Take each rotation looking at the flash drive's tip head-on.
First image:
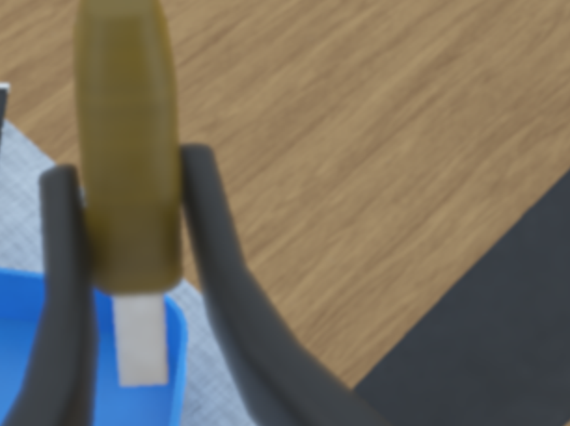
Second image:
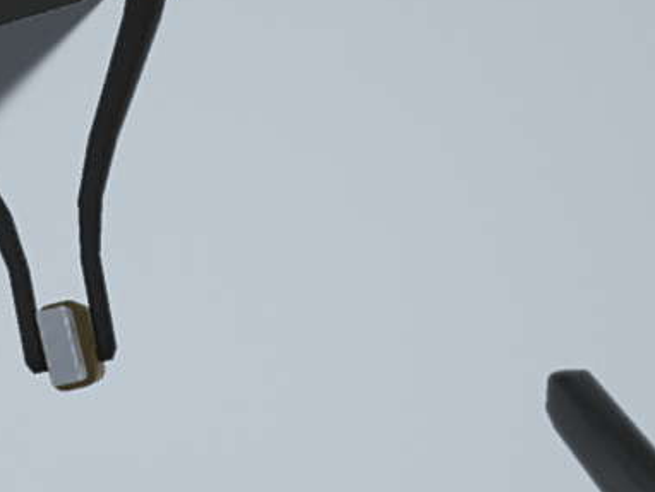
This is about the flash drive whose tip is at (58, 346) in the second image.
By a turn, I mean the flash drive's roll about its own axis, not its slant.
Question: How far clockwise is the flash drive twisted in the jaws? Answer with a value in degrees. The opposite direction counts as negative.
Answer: -3.1

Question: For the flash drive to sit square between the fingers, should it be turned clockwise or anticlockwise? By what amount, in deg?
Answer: 3.1° clockwise
